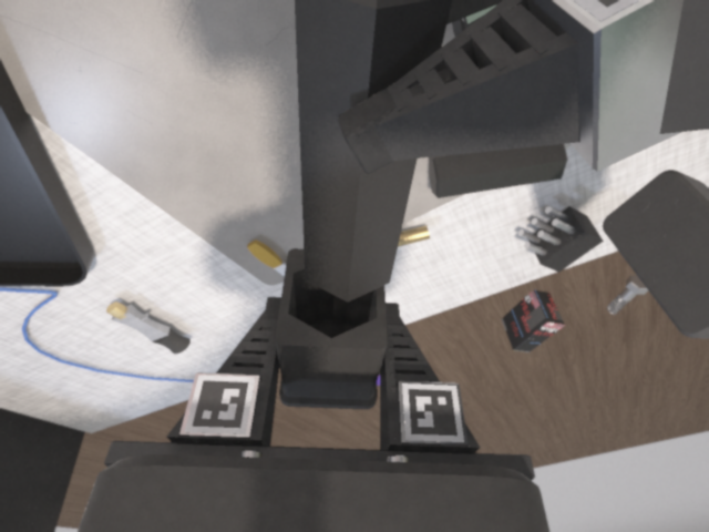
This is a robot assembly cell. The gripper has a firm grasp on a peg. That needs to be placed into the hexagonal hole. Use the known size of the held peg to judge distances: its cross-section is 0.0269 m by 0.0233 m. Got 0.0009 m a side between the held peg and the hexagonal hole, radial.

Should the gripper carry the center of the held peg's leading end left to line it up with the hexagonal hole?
Yes

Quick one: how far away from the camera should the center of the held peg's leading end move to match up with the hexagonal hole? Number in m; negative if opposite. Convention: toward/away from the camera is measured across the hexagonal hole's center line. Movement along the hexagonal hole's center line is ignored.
-0.0054

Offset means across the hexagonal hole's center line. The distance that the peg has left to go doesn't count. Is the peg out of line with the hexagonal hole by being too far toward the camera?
No
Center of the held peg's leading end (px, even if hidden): x=347, y=265
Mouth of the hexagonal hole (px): x=333, y=294
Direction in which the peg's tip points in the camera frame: [-0.07, 0.63, 0.78]
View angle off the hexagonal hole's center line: 35°
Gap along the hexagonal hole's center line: 0.0075 m
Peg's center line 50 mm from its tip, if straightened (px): x=361, y=104
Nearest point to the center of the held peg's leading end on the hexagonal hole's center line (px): x=334, y=279
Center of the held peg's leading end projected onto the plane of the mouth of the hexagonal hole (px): x=346, y=280
